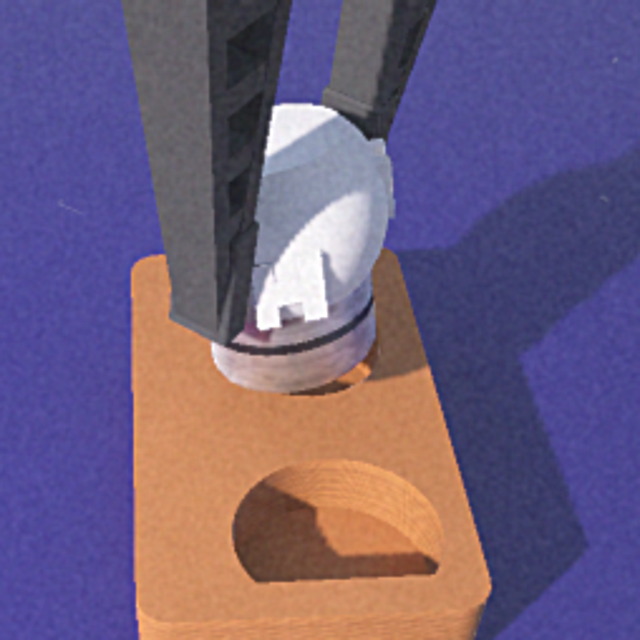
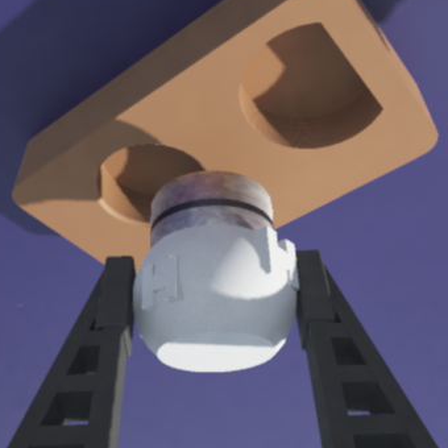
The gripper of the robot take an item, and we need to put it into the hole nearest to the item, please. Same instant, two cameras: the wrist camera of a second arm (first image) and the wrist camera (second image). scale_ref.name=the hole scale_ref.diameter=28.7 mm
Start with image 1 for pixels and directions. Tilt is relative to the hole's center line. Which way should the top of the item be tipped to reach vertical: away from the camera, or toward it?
toward
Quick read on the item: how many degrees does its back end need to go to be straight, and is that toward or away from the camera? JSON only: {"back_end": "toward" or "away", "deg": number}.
{"back_end": "toward", "deg": 5}
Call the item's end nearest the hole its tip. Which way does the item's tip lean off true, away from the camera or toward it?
Toward
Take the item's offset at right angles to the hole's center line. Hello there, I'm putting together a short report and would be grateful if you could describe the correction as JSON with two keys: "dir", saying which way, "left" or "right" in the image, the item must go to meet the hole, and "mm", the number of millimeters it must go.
{"dir": "right", "mm": 1.7}
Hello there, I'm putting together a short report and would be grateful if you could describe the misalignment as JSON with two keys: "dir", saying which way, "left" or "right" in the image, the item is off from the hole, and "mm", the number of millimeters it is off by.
{"dir": "left", "mm": 1.7}
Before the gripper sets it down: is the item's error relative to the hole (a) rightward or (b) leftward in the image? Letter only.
b
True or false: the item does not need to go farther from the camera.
False
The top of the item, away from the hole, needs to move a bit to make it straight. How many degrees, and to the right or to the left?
11° to the right
